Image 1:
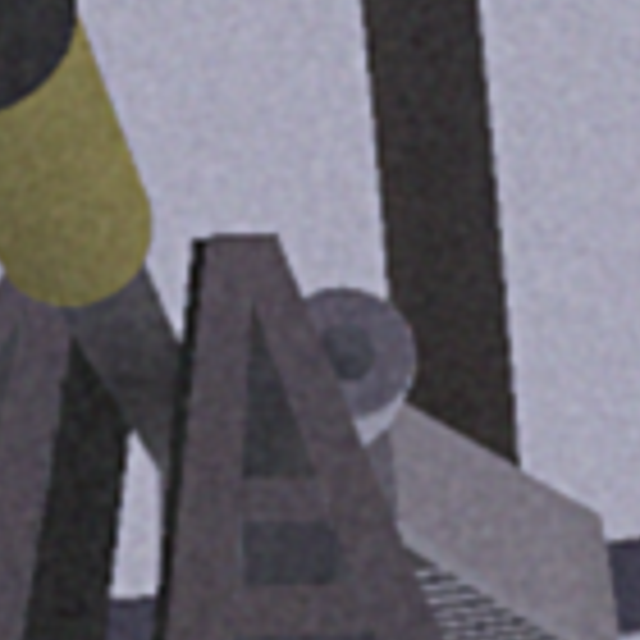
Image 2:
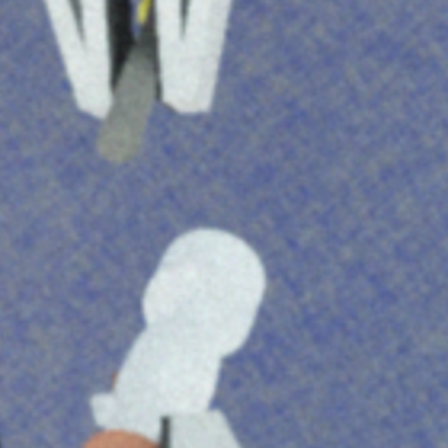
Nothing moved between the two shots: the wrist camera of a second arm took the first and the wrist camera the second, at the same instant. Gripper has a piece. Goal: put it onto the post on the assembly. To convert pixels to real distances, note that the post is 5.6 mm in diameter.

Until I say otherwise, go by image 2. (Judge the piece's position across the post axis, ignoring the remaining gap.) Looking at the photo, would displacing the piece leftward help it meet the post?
Yes
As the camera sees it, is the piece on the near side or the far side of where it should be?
the far side
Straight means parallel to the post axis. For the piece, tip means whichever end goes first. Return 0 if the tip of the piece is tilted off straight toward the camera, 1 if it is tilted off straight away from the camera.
0
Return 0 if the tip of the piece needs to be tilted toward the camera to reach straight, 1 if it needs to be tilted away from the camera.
1
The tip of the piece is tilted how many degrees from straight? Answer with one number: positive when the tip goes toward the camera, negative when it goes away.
+3°
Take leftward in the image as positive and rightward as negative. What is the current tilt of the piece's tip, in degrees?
-9°
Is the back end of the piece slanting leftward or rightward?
It slants leftward.
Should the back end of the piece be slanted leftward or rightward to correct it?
It should be slanted rightward.
